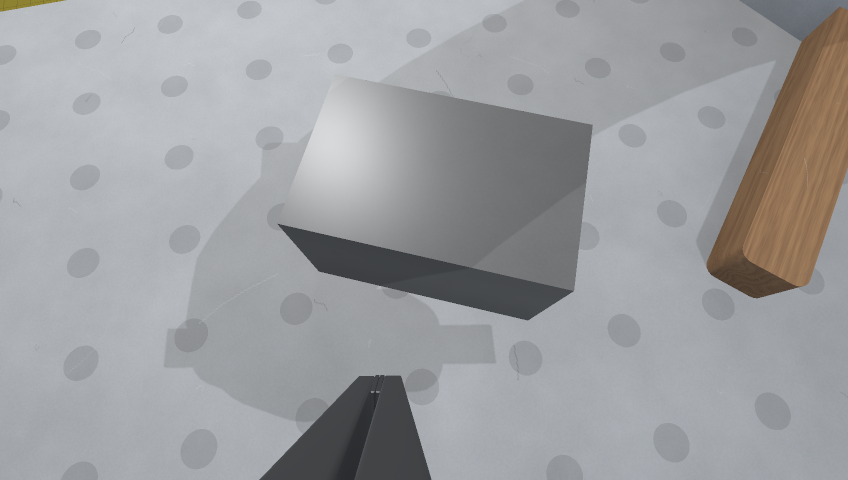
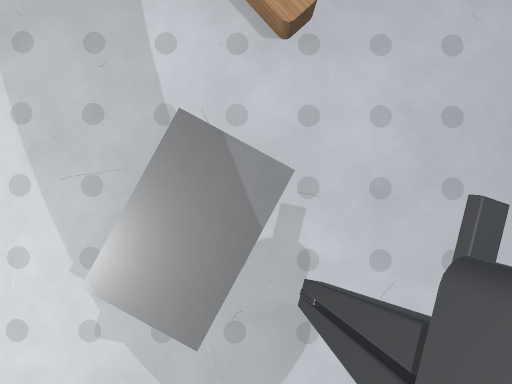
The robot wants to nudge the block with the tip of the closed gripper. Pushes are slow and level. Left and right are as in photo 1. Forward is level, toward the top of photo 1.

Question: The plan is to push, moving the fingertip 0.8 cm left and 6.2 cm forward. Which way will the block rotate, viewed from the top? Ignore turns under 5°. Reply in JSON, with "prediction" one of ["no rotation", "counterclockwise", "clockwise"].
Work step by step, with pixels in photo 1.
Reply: The push goes from (380, 392) to (366, 239).
In photo 1, it goes mostly up.
The center of mass is at (439, 207). Projected to the push's height, it's at (438, 214).
The push's line passes left of the center of mass.
Pushing up, left of the center of mass, turns it clockwise.
Answer: {"prediction": "clockwise"}

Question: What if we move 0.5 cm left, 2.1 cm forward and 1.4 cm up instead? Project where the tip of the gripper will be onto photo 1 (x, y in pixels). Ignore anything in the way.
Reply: (363, 331)

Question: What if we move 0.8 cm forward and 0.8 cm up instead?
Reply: (378, 370)

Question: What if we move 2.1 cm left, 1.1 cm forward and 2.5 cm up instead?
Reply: (311, 359)

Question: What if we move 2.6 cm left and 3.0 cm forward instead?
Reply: (319, 313)

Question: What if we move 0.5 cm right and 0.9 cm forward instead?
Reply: (394, 367)

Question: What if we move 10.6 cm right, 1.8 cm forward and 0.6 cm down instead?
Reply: (639, 346)
